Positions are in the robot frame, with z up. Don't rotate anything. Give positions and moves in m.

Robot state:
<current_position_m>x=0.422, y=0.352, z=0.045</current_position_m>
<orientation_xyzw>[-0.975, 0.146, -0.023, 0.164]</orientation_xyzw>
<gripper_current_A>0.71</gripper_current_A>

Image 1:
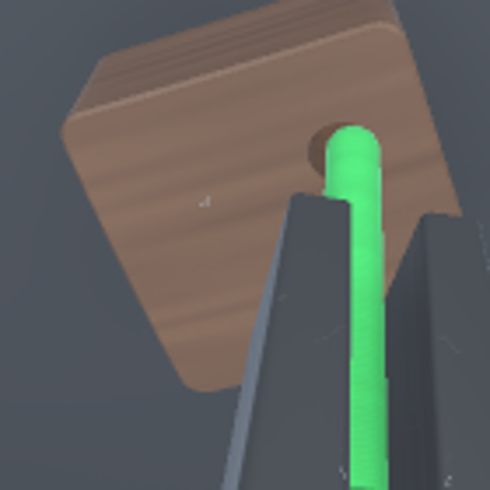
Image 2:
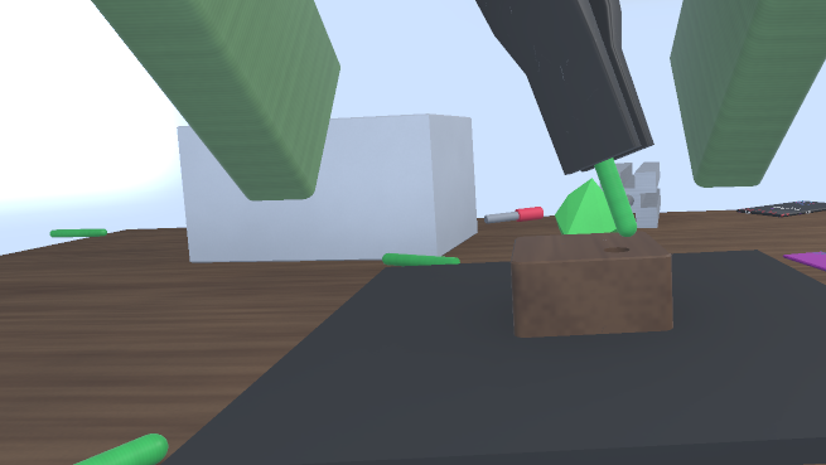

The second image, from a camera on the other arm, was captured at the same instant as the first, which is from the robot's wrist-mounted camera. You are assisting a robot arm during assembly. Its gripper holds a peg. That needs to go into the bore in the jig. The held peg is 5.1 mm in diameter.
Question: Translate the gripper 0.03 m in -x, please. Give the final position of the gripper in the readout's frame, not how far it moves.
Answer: x=0.392, y=0.352, z=0.045
